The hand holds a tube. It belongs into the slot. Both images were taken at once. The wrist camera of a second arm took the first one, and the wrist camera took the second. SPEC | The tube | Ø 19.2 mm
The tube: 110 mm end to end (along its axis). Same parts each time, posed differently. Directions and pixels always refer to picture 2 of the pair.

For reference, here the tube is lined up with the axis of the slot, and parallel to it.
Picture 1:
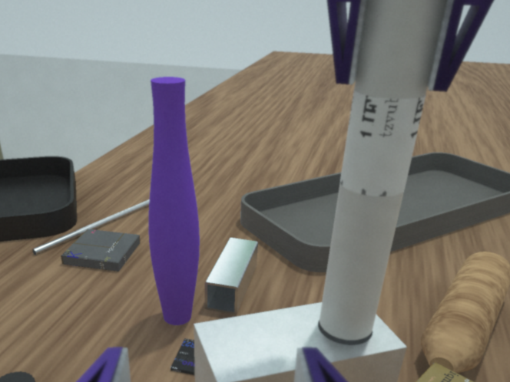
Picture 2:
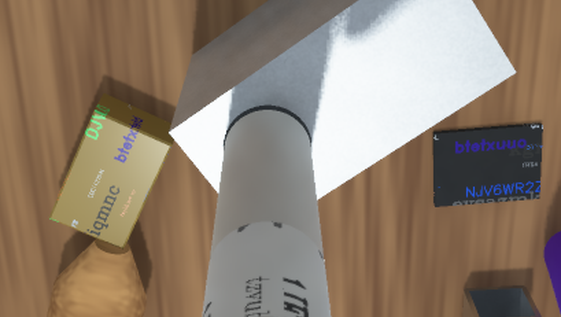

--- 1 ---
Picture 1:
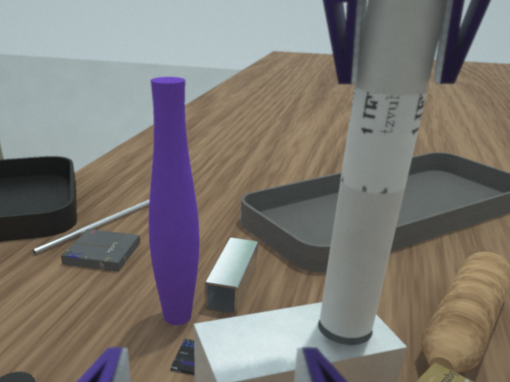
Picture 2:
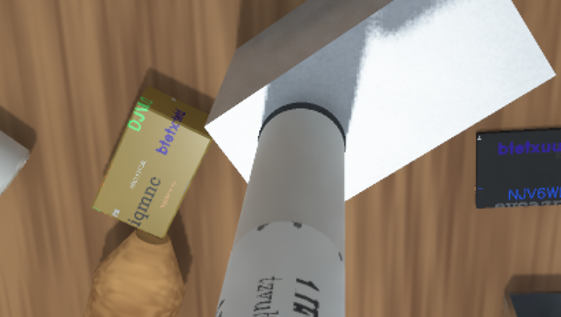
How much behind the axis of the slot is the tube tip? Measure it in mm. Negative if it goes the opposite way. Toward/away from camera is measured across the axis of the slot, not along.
0
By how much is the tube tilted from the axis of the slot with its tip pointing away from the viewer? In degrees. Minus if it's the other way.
0.2

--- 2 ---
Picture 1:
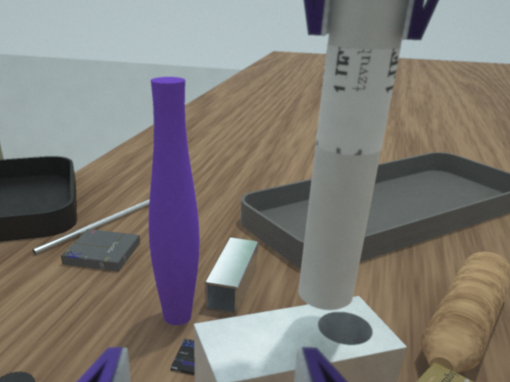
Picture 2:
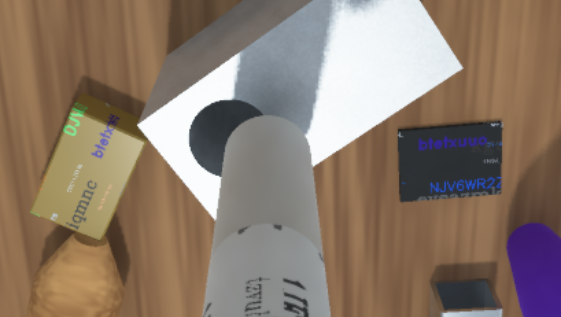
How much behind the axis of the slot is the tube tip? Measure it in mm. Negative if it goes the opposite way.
-2
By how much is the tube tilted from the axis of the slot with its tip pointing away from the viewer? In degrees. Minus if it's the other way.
0.0

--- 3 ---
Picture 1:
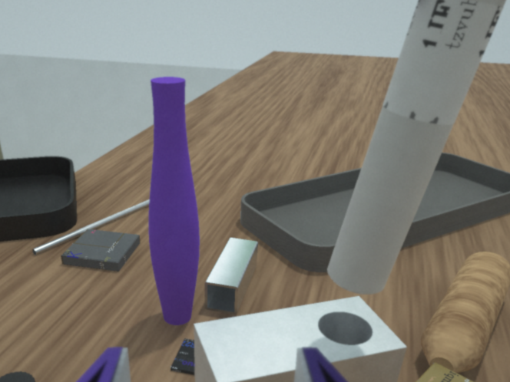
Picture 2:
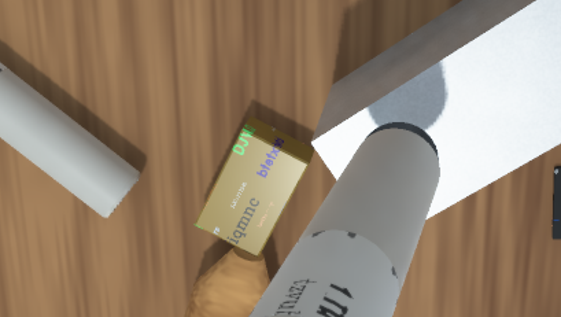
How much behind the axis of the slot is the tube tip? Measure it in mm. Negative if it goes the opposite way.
-6
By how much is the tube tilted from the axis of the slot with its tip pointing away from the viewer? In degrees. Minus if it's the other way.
-1.9
